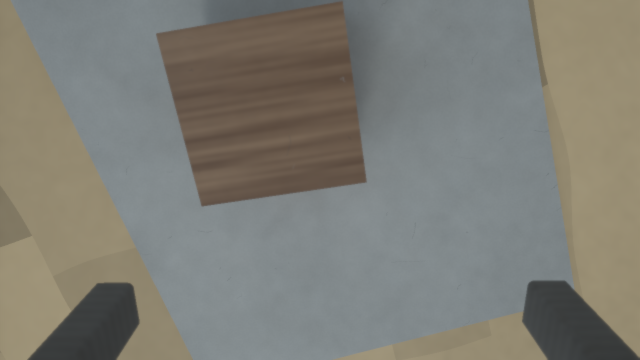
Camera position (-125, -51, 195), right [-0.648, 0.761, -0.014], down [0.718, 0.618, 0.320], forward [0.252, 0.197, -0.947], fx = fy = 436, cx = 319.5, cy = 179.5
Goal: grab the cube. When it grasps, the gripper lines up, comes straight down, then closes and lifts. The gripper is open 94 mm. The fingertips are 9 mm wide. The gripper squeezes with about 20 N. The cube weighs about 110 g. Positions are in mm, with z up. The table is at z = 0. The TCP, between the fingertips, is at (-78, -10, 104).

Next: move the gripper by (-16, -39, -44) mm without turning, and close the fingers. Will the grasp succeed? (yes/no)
no

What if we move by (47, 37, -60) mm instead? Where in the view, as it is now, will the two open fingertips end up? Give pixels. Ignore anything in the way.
(210, 341) and (435, 341)

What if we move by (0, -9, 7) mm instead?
(90, 299) and (510, 297)

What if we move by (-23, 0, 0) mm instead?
(192, 238) and (602, 235)

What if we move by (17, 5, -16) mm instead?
(143, 319) and (465, 318)
